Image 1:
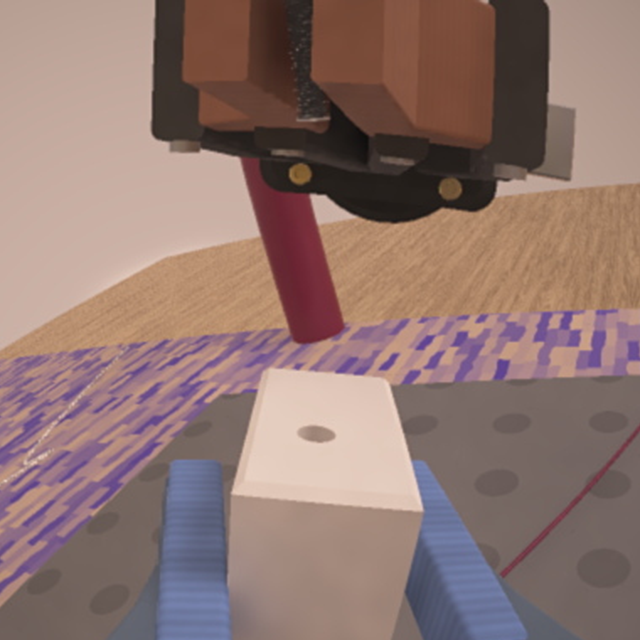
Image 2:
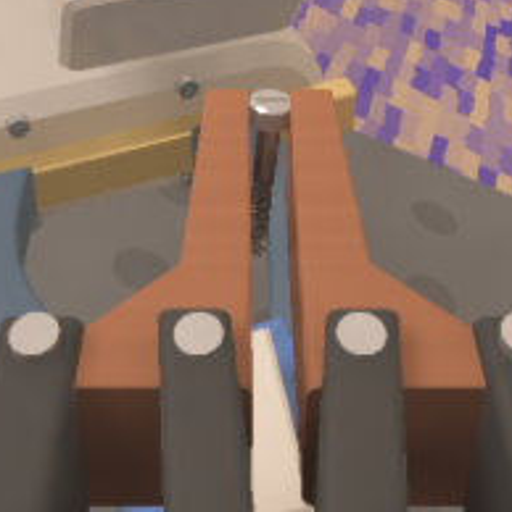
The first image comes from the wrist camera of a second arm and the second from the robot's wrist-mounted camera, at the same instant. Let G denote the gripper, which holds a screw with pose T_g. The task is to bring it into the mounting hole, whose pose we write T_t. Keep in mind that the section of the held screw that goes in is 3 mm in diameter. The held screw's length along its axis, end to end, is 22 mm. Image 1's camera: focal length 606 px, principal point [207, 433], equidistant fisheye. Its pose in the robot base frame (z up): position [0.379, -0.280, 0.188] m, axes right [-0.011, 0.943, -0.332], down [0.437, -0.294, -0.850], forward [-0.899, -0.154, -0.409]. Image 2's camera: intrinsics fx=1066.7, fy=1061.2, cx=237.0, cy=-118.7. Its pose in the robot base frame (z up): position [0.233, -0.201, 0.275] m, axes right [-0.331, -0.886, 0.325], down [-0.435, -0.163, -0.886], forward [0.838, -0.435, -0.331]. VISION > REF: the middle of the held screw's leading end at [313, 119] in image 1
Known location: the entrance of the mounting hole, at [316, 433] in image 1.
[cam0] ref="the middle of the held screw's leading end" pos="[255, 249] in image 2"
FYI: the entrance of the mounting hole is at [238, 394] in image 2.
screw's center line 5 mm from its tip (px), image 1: [307, 62]
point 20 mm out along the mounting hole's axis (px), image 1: [333, 220]
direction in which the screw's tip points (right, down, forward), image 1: [0.12, 0.83, 0.54]
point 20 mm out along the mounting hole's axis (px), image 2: [238, 294]
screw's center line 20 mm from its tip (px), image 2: [270, 112]
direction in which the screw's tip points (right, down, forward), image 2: [-0.09, 0.95, 0.31]
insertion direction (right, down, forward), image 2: [0.00, 0.89, 0.46]
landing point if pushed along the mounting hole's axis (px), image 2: [254, 397]
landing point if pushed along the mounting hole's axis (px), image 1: [294, 428]
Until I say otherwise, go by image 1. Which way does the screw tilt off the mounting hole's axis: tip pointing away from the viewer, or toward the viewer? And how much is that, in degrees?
away, 8°
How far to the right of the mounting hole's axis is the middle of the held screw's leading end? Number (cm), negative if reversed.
-0.21
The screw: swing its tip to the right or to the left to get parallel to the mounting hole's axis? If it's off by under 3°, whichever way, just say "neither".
left
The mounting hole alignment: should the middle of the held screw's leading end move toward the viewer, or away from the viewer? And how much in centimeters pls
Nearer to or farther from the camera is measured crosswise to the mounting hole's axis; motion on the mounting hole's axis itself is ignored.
toward, 0.08 cm
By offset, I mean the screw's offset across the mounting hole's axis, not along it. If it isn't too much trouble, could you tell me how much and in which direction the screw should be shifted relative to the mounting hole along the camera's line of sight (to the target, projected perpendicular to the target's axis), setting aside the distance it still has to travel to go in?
0.8 mm toward the camera
